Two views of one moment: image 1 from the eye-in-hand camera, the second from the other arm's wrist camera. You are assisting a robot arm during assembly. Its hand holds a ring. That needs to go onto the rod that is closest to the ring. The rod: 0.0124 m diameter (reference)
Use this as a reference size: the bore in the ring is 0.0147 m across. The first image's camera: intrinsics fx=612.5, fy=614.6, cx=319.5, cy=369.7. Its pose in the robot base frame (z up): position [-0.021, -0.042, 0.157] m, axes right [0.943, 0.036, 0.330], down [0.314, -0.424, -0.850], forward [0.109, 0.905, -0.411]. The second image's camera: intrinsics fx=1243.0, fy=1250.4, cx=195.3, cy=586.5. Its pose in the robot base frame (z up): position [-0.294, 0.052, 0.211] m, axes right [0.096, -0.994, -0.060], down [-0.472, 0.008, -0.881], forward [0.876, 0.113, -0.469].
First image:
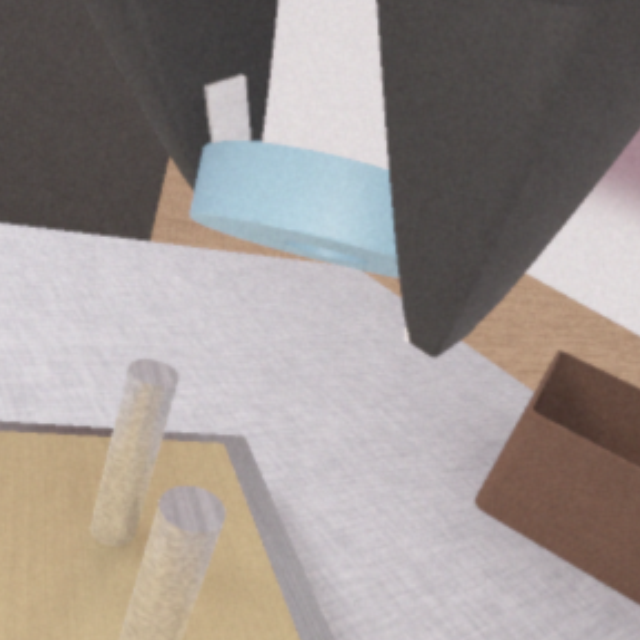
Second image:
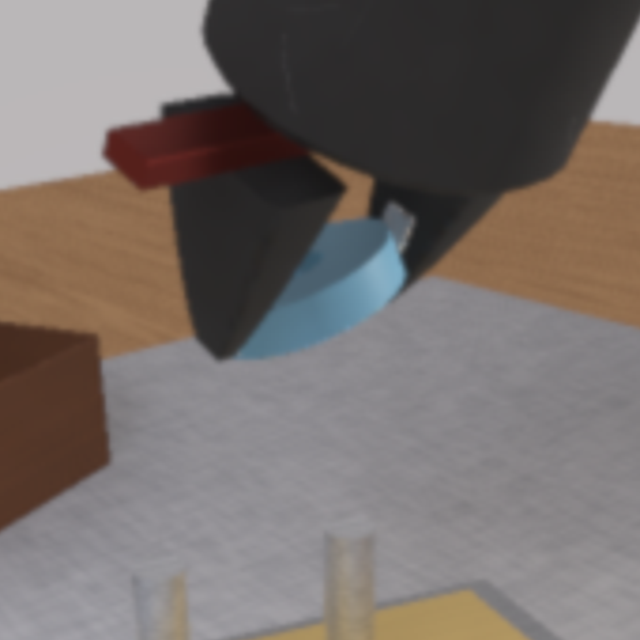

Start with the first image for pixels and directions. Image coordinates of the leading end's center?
(325, 252)

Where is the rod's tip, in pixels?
(193, 508)

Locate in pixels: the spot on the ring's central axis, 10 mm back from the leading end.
(340, 192)

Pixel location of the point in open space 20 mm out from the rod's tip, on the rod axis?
(221, 419)

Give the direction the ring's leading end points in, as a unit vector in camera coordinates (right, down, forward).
[-0.24, 0.97, 0.11]

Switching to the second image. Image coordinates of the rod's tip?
(349, 526)

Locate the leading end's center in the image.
(308, 308)

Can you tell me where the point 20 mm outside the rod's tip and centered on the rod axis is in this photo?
(349, 448)

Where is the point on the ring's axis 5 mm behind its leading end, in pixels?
(300, 288)

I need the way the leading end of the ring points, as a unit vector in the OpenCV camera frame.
[0.39, 0.78, 0.49]

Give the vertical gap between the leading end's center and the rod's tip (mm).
51

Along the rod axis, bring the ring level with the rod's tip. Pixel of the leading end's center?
(311, 513)

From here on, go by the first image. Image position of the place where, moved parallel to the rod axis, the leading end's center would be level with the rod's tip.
(240, 490)

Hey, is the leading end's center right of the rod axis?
yes

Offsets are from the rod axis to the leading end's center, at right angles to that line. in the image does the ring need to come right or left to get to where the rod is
left

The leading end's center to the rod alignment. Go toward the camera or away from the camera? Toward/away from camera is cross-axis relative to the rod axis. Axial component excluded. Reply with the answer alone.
toward

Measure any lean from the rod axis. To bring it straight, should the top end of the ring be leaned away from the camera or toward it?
Lean it 19 degrees toward the camera.

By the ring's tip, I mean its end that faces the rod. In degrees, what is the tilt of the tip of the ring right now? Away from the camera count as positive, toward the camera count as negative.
-19°

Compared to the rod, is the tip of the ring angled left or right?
Right.
